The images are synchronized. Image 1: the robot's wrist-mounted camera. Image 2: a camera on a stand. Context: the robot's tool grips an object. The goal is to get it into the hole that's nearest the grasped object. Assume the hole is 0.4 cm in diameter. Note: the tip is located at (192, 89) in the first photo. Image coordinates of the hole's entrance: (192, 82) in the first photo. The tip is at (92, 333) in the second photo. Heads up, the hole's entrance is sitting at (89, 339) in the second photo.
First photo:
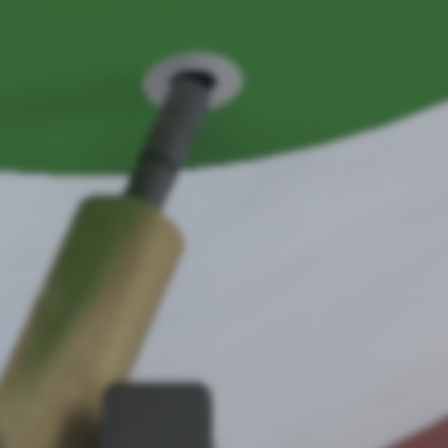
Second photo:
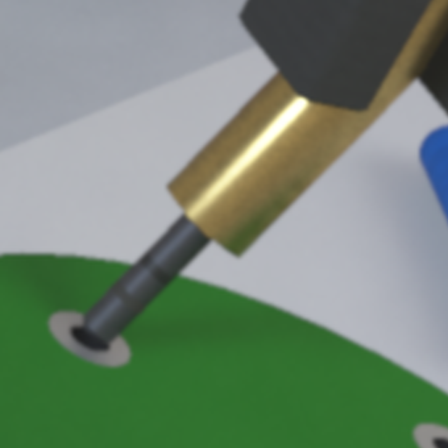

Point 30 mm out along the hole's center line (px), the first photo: (206, 420)
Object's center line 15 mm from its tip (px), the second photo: (211, 212)
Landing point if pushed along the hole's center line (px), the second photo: (90, 339)
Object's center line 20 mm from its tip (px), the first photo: (102, 291)
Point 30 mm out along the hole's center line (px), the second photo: (239, 52)
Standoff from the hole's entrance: 0.6 mm
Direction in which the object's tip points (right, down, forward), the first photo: [0.37, -0.86, 0.34]
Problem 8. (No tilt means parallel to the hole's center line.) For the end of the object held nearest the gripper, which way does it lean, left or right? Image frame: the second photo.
right
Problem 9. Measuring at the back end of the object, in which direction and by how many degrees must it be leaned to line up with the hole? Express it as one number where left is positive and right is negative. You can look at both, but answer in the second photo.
+17°
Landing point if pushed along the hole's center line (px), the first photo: (192, 82)
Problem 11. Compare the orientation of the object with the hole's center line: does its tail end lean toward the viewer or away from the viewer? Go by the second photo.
Away
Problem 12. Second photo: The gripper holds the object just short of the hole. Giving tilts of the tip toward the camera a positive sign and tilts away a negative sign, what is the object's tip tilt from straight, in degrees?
+14°
